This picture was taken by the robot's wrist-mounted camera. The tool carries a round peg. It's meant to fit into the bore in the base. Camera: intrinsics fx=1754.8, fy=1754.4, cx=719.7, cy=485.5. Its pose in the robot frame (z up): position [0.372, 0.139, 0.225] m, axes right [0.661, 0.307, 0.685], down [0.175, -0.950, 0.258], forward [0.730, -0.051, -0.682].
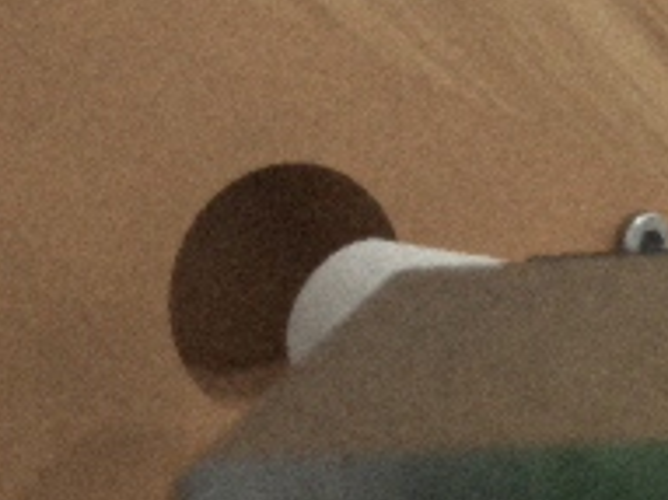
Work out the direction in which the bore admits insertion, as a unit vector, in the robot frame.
[0.00, 0.00, -1.00]
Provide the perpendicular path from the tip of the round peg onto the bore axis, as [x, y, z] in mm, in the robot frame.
[1.1, -0.1, 0.0]
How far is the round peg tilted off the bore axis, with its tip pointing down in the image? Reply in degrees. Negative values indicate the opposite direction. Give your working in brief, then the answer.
Tip at (355, 316)
10 mm back along its center line: (453, 380)
If it were straight, that would be at (441, 346)
The difference has a component of 28.4 px down in the image
At about 15.7 px/mm, that's 28.4 / 15.7 = 1.8 mm
Its back end leans asin(1.8 / 10) = 10° that way, so its tip points up in the image
Final answer: -10
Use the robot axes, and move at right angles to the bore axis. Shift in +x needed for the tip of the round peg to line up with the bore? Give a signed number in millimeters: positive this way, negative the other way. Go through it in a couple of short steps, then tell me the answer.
Move down in the image ≈ 0.1 mm, along [-0.04, -1.00, 0.00]
Move away from the camera ≈ 1.1 mm, along [1.00, -0.04, 0.00]
x: 0.1 × -0.04 + 1.1 × 1.0 = 1.1 mm
Final answer: 1.1
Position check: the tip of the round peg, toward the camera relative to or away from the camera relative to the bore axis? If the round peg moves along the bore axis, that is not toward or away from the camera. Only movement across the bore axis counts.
toward
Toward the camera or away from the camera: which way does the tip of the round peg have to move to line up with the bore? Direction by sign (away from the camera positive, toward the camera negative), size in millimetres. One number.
1.1
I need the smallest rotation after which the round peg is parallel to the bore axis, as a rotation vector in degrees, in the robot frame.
[-11, -11, 0]
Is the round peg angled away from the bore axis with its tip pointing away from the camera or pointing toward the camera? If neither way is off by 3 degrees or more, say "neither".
toward
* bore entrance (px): (292, 295)
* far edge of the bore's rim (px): (396, 331)
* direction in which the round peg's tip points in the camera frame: [-0.73, -0.46, 0.50]
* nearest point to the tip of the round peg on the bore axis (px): (368, 322)
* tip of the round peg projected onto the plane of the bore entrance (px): (279, 289)
